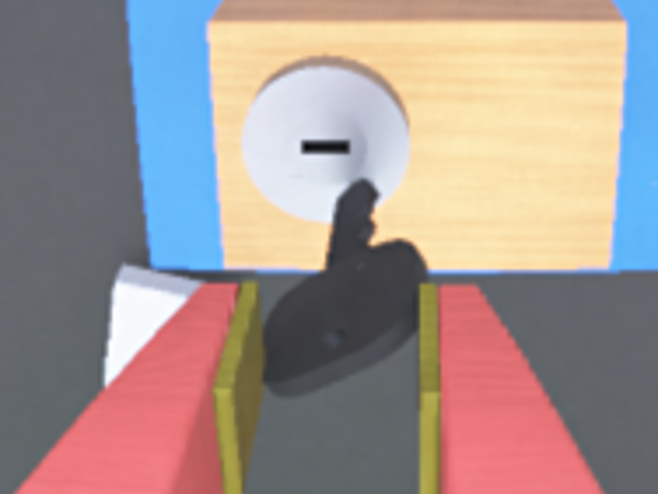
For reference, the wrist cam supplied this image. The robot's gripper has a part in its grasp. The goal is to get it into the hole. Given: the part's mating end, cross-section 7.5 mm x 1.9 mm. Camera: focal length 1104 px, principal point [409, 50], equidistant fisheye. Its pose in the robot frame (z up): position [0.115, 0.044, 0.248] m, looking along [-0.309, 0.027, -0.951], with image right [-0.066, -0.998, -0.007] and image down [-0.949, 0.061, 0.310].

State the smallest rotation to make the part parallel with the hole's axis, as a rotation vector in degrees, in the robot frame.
[1, 3, 0]
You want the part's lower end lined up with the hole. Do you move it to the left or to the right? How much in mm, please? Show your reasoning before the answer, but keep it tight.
Leading end at [360, 184], hole at [325, 147]
Gap along the axis ≈ 0.6 mm
Pushed straight in, it lands at [360, 183]
Its miss has a component of 40.0 px to the right
Scale that way ≈ 6.18 px/mm
Offset = 40.0 / 6.18 = 6.5 mm
Answer: left, 6.5 mm
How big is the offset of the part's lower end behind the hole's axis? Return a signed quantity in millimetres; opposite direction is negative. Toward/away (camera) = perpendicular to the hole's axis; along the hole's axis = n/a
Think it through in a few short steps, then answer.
Leading end at [360, 184], hole at [325, 147]
Gap along the axis ≈ 0.6 mm
Pushed straight in, it lands at [360, 183]
Its miss has a component of 30.5 px away from the viewer
Scale that way ≈ 5.63 px/mm
Offset = 30.5 / 5.63 = 5.4 mm
Answer: 5.4
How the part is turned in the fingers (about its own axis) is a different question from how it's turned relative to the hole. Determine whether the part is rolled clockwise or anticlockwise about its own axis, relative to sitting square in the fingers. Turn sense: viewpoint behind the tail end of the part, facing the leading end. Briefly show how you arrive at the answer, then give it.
Across its leading end, its midline runs from [354, 187] to [365, 181]
Square in the fingers, that would run from [353, 184] to [366, 185]
So it's rolled about 30° anticlockwise
Answer: anticlockwise
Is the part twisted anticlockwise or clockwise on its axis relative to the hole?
anticlockwise
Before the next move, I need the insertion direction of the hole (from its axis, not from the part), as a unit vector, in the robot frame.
[0.00, 0.00, -1.00]
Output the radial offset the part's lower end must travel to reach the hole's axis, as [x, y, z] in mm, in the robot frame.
[6.7, 5.1, 0.0]
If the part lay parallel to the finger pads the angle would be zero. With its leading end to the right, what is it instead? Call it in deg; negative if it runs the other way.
1
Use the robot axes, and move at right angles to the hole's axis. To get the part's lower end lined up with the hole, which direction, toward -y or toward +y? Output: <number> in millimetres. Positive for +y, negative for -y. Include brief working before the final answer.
Move to the right ≈ -6.5 mm, along [-0.23, -0.97, 0.00]
Move away from the viewer ≈ -5.4 mm, along [-0.97, 0.23, 0.00]
y: -6.5 × -0.97 + -5.4 × 0.23 = 5.1 mm
Answer: 5.1
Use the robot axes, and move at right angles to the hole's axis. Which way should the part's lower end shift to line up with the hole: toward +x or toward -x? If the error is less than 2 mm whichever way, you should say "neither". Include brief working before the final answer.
Move to the right ≈ -6.5 mm, along [-0.23, -0.97, 0.00]
Move away from the viewer ≈ -5.4 mm, along [-0.97, 0.23, 0.00]
x: -6.5 × -0.23 + -5.4 × -0.97 = 6.7 mm
Answer: +x
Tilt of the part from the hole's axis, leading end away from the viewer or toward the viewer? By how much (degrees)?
toward, 3°
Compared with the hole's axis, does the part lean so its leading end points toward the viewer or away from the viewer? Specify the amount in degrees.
toward, 3°
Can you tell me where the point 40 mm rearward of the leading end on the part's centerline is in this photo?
[340, 327]
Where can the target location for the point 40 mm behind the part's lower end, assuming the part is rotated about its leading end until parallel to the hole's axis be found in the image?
[345, 314]
